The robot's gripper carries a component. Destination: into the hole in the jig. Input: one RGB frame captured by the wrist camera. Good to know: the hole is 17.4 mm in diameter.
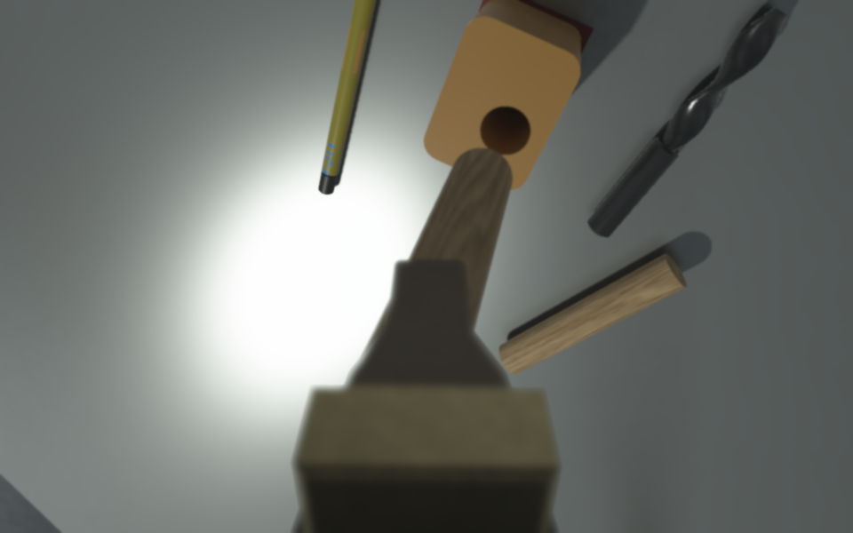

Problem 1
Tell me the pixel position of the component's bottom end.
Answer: (481, 177)

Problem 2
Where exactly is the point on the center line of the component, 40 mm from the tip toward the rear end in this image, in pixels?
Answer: (454, 250)

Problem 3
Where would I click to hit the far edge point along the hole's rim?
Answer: (497, 153)

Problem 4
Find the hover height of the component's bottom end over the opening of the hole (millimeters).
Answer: 45 mm

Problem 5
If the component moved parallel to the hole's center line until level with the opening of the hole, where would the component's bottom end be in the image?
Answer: (500, 124)

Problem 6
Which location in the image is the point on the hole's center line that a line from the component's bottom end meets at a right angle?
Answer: (487, 184)

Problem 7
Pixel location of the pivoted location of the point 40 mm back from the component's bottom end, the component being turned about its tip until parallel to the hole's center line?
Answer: (455, 249)

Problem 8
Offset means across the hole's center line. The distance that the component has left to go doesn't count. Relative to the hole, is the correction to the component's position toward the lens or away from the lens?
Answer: Away from the lens

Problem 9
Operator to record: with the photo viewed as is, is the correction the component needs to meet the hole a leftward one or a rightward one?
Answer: Rightward

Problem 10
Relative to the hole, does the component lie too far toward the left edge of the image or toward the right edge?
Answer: It lies too far toward the left edge.

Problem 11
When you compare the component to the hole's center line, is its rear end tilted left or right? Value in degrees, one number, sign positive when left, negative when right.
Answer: 0.2

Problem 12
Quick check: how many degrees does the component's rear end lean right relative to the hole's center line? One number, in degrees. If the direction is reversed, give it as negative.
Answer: -0.2

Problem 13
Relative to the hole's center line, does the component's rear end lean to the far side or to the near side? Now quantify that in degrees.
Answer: Far side, 0.6 deg

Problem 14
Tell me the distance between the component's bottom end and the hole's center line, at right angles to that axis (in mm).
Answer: 3 mm
